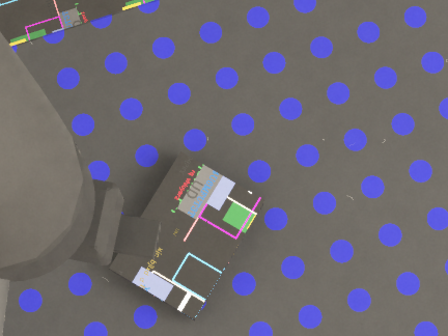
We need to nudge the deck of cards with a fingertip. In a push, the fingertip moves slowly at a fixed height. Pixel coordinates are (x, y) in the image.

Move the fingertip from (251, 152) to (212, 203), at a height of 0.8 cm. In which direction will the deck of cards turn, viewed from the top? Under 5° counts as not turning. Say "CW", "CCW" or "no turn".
no turn
